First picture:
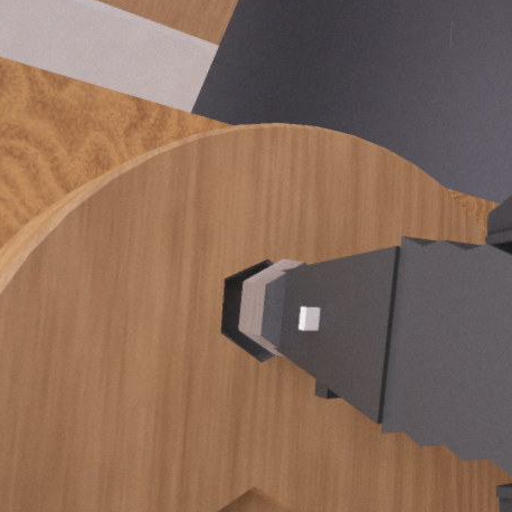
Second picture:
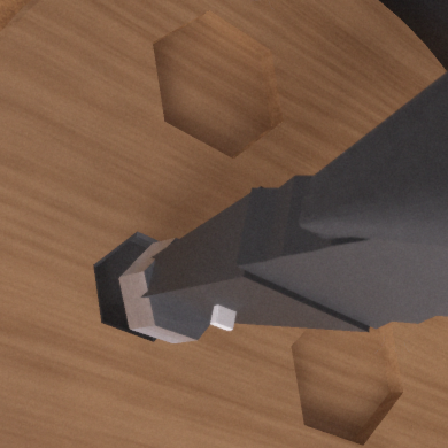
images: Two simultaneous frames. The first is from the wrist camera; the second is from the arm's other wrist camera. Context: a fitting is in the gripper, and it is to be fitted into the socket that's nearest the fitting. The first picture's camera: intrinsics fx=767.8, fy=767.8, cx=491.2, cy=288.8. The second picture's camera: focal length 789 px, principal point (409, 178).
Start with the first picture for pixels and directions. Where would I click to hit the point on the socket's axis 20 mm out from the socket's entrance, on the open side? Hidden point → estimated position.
(312, 304)
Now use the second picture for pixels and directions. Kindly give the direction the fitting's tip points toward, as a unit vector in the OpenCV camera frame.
[-0.81, 0.20, 0.56]
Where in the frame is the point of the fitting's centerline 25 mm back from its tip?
(239, 278)
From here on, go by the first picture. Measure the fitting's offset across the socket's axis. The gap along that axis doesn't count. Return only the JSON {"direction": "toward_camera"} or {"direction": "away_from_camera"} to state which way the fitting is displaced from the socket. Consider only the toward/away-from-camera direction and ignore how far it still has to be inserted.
{"direction": "toward_camera"}
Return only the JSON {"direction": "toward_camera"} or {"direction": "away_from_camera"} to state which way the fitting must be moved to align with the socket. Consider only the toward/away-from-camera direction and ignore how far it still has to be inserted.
{"direction": "away_from_camera"}
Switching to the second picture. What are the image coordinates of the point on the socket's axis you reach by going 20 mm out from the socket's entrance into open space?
(187, 275)
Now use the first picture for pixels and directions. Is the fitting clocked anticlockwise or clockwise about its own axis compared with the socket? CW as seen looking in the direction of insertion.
anticlockwise
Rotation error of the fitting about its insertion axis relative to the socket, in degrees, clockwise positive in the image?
-5
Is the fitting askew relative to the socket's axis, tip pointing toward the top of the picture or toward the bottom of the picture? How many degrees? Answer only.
12° up
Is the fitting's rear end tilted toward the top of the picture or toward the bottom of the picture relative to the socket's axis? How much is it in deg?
12° down
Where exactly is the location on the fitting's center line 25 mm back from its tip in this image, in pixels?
(347, 320)
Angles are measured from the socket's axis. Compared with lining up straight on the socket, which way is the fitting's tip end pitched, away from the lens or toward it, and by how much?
Toward the lens, 3°
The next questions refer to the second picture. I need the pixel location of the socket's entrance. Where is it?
(145, 286)
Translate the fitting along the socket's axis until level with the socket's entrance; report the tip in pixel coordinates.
(140, 298)
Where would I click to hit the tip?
(159, 294)
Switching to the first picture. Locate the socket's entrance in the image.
(265, 310)
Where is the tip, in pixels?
(275, 306)
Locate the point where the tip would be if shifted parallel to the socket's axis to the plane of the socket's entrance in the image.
(253, 309)
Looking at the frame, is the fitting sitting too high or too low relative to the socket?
Too high
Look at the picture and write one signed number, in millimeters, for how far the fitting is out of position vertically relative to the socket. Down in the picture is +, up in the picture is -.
-0.7 mm
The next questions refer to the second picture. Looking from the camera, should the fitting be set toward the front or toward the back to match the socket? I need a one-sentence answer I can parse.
It should be set toward the back.
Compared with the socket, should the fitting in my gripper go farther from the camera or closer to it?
It should go farther from the camera.
